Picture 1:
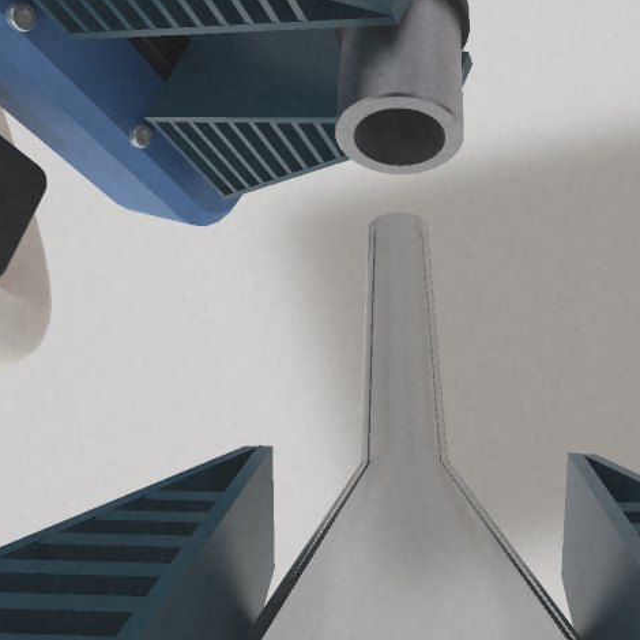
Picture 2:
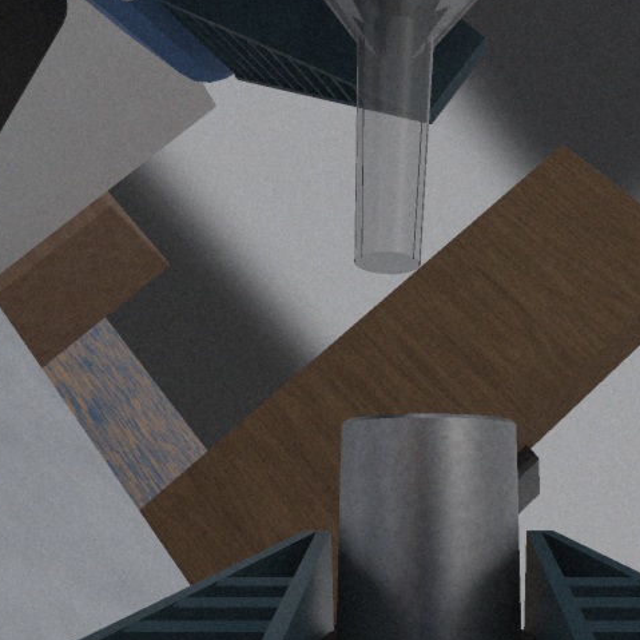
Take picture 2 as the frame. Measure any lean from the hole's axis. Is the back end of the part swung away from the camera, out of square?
Yes
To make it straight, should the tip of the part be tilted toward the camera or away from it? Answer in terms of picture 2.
The tip should be tilted 2° away from the camera.
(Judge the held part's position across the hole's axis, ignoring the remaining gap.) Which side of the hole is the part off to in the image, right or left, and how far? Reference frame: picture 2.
Left, 4.8 mm
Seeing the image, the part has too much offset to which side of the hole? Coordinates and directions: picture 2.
The left
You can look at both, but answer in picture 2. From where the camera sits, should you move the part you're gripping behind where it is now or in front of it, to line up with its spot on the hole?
In front
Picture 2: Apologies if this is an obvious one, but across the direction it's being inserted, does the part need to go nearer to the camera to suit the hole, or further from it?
nearer
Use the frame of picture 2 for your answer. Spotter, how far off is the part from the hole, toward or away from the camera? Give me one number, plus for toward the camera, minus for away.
-1.9 mm
